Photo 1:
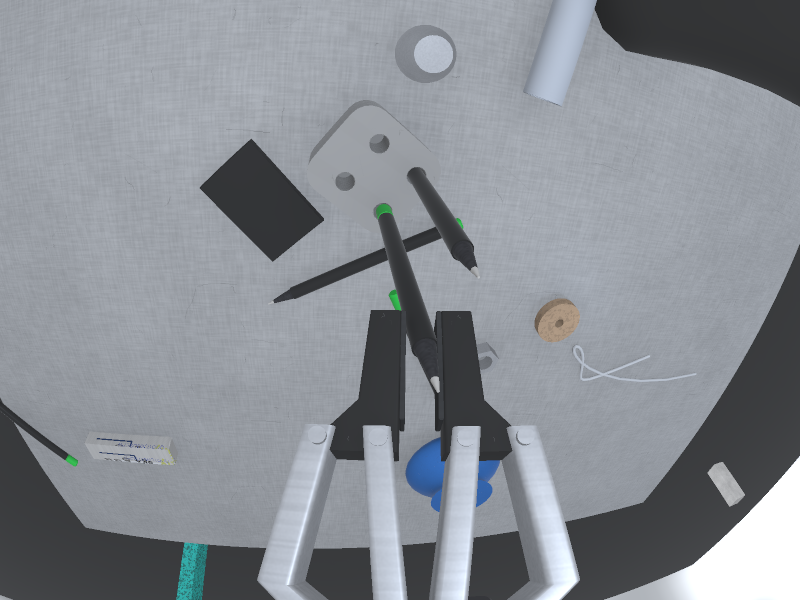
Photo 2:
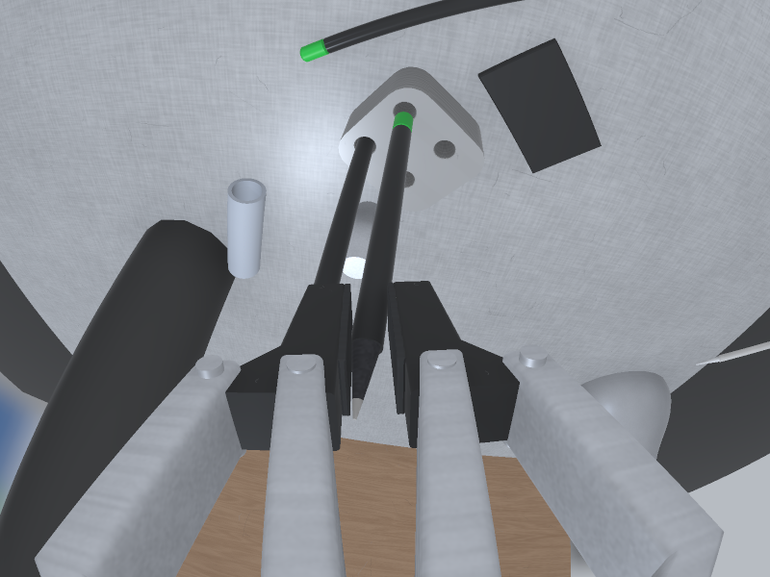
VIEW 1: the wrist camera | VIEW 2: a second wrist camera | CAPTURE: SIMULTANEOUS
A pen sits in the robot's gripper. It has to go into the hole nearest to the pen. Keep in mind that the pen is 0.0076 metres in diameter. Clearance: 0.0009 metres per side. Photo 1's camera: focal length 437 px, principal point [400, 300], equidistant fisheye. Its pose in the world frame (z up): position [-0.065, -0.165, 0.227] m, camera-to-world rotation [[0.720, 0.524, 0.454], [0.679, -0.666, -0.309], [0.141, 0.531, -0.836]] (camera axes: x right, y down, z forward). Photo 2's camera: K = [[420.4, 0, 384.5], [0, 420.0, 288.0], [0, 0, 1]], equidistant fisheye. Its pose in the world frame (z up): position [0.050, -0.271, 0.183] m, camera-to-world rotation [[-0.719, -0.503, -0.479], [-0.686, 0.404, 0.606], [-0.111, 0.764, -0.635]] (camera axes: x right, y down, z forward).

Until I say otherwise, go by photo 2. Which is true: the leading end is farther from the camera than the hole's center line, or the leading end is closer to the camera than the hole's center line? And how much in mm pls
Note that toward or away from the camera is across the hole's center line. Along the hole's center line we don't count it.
Farther, 1.8 mm

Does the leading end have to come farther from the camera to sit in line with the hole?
No

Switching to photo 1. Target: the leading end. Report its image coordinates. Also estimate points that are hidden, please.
[383, 210]

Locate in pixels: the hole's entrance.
[382, 212]

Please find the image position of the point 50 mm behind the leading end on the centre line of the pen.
[397, 256]

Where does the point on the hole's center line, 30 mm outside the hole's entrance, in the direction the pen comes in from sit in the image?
[390, 236]

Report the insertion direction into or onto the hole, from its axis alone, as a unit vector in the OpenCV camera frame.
[-0.14, -0.53, 0.84]

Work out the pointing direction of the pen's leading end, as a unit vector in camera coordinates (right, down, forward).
[-0.14, -0.53, 0.84]

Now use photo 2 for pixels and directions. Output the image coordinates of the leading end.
[404, 118]

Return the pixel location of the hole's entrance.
[404, 112]

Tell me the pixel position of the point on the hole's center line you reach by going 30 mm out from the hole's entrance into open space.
[398, 149]

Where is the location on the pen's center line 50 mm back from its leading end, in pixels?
[391, 191]

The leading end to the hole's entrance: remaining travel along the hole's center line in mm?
2.7 mm

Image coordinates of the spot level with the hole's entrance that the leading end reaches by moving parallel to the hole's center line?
[404, 116]

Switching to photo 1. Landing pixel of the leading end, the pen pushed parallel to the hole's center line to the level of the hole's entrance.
[382, 208]

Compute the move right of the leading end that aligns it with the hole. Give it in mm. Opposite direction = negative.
-0.5
